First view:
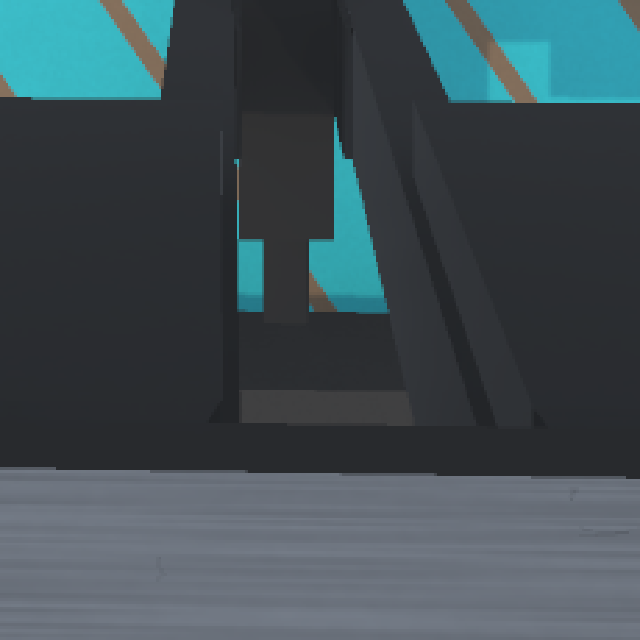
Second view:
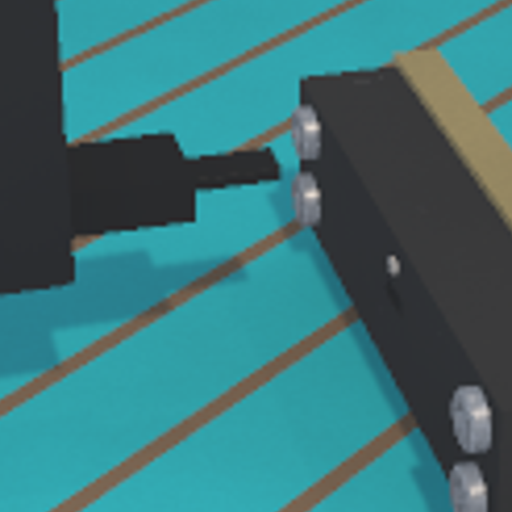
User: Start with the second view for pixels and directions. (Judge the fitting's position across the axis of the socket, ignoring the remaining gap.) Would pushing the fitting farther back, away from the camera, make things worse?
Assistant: Yes
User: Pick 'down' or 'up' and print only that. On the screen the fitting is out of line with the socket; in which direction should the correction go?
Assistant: down
